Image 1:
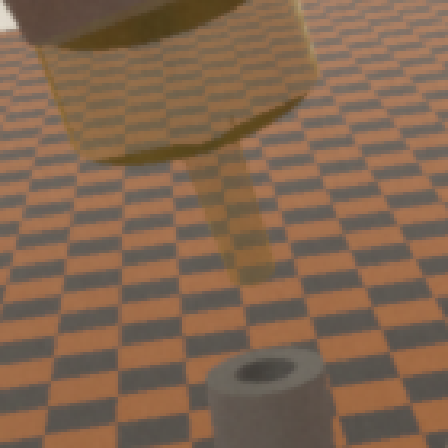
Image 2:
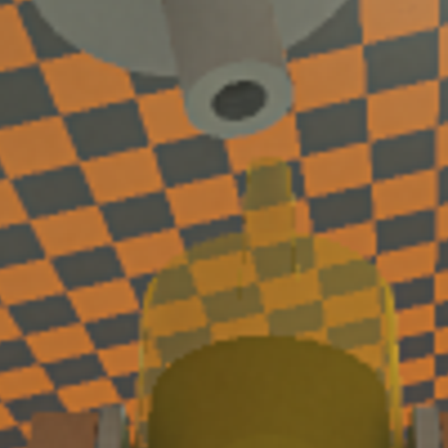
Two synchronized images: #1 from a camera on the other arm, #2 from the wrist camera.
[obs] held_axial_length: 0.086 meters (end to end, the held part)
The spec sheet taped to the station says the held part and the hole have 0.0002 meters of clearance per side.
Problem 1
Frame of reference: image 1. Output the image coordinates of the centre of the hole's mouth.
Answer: [265, 370]
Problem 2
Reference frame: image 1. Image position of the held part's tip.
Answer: [253, 274]
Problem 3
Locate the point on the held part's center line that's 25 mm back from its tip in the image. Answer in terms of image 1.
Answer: [176, 46]
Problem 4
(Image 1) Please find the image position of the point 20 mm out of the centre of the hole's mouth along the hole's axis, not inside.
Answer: [238, 177]
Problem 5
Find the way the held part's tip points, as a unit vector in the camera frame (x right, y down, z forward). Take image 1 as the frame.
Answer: [0.23, 0.86, 0.45]
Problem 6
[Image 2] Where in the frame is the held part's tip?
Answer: [268, 172]
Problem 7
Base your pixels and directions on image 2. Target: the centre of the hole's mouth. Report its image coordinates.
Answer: [239, 101]
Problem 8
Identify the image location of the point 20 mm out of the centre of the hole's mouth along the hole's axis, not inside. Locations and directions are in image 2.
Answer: [276, 256]
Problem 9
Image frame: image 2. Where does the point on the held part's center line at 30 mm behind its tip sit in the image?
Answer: [268, 409]
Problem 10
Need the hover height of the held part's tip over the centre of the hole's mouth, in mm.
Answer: 9.7 mm
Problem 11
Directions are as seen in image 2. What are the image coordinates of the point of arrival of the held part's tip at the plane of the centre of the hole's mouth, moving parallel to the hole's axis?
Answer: [251, 99]
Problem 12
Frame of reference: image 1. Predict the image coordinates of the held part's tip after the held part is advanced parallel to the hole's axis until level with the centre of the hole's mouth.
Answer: [266, 365]
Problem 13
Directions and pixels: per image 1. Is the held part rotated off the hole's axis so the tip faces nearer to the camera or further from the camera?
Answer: Further
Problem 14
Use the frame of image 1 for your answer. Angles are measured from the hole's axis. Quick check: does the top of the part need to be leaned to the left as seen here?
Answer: No.
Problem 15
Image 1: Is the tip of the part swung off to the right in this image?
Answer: Yes.
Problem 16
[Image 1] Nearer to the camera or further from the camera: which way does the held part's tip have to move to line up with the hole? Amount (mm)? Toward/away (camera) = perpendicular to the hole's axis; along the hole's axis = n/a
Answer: Nearer, 1.3 mm
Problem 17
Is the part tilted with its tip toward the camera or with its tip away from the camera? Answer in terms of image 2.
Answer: It's tilted 10° with its tip away from the camera.
